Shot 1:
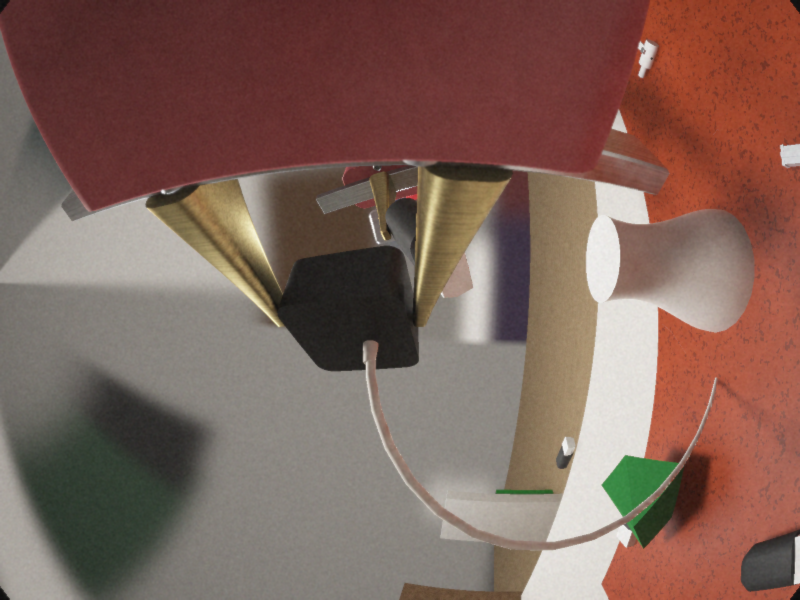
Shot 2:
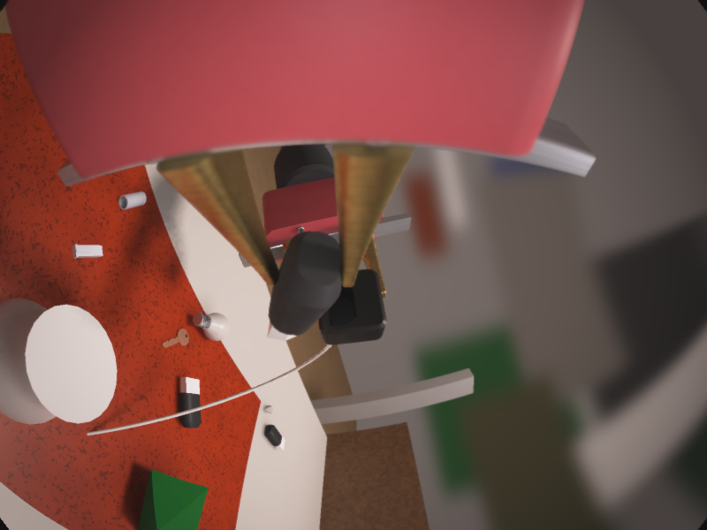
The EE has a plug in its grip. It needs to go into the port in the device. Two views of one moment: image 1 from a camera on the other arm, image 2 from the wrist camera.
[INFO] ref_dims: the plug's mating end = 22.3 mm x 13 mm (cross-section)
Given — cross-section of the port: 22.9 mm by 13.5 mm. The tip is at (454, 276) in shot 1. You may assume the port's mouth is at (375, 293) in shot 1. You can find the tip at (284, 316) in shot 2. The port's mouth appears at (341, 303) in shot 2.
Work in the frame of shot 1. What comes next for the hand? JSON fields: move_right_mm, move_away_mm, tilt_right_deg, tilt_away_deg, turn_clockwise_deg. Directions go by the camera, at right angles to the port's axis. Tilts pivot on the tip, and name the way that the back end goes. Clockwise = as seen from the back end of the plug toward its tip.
{"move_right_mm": -27.4, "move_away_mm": -7.1, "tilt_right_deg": 22, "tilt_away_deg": -8, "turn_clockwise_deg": -8}
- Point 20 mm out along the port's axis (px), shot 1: (379, 252)
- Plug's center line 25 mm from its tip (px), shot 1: (426, 244)
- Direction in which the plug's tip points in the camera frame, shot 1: [0.35, 0.61, -0.71]
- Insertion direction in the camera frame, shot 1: [-0.02, 0.76, -0.64]
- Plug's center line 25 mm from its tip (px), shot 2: (296, 296)
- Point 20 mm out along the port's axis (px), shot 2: (340, 284)
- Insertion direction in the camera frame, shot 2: [-0.01, 0.55, 0.83]
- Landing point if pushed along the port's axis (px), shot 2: (290, 327)
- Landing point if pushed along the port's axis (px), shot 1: (458, 304)
